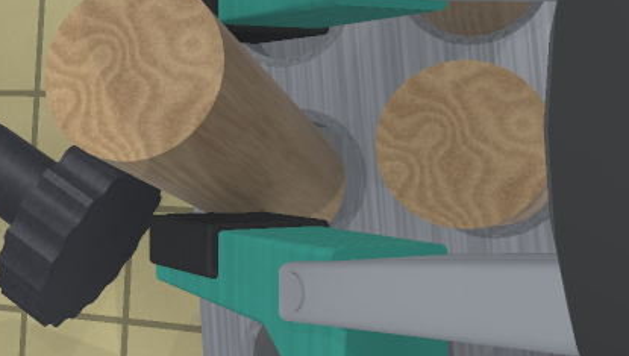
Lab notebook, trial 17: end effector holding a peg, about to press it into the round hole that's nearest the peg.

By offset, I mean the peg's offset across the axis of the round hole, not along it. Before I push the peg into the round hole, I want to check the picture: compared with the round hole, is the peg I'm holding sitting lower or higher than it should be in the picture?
lower
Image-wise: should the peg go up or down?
Up
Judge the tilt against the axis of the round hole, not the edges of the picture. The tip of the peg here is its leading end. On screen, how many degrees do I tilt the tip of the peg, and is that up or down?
8°, up
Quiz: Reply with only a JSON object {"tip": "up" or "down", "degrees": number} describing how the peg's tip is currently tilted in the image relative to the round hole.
{"tip": "down", "degrees": 8}
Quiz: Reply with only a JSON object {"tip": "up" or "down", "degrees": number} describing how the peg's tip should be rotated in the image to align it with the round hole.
{"tip": "up", "degrees": 8}
